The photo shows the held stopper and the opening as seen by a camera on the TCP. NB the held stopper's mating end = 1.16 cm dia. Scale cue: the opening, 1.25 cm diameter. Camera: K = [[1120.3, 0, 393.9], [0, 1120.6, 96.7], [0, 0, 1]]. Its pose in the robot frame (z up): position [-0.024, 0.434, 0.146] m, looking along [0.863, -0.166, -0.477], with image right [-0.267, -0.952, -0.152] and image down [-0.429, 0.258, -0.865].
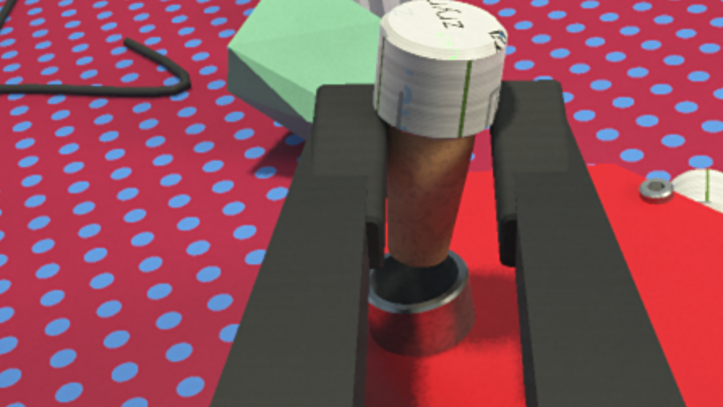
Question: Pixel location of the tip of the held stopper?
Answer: [417, 247]
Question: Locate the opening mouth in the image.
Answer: [414, 275]
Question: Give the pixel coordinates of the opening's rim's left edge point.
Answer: [370, 283]
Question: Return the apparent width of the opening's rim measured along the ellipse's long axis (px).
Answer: 89
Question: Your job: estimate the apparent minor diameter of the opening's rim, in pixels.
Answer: 55
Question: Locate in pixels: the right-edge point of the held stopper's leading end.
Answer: [448, 248]
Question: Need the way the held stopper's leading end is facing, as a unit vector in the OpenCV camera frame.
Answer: [-0.09, 0.87, 0.49]
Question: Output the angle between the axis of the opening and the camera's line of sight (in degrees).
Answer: 52
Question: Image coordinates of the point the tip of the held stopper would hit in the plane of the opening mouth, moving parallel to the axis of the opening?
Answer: [419, 259]
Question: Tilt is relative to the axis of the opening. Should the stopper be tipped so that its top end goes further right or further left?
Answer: left
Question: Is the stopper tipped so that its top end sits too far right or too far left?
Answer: right
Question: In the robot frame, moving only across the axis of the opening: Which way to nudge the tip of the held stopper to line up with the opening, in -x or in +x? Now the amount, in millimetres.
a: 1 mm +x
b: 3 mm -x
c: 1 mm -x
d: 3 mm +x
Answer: b
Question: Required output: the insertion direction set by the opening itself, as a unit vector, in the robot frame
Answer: [0.00, 0.00, -1.00]
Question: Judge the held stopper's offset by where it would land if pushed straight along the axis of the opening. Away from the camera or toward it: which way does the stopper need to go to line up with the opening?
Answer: toward
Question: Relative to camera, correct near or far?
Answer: Near
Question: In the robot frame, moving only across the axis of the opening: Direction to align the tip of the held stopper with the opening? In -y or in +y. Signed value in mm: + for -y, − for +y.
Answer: -2
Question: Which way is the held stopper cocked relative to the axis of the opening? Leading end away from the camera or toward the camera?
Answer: away
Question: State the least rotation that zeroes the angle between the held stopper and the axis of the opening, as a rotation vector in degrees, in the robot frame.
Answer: [-13, 4, 0]
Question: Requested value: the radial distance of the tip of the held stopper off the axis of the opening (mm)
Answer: 4
